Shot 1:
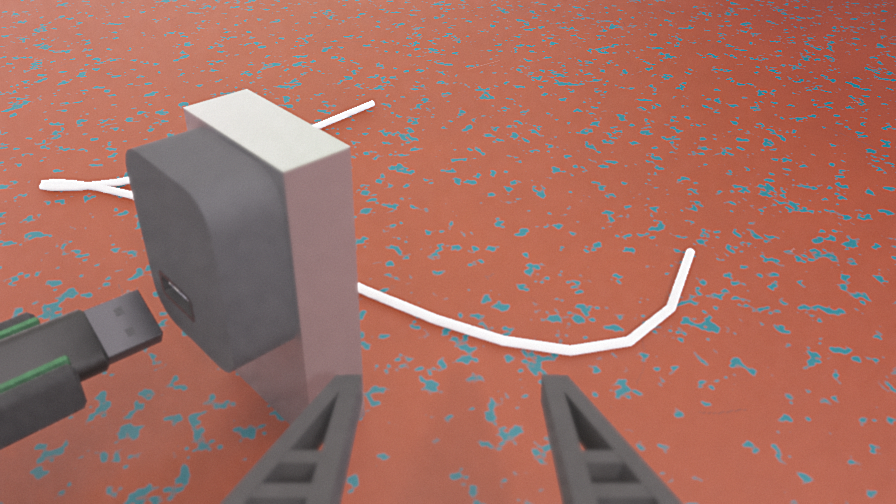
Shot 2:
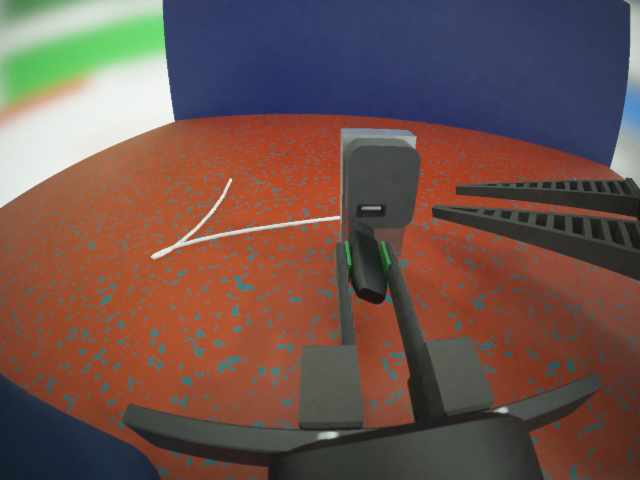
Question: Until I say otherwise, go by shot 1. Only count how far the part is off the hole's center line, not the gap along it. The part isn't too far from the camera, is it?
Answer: Yes, it is.
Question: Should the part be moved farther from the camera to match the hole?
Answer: No
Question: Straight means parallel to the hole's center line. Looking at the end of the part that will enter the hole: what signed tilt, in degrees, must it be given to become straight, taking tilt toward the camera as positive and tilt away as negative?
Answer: -2°
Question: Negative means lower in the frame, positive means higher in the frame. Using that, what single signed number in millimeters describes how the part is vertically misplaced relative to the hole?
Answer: -1.5 mm
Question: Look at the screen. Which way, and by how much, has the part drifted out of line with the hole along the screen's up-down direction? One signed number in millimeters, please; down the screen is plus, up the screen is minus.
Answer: +1.5 mm
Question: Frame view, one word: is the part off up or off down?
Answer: down
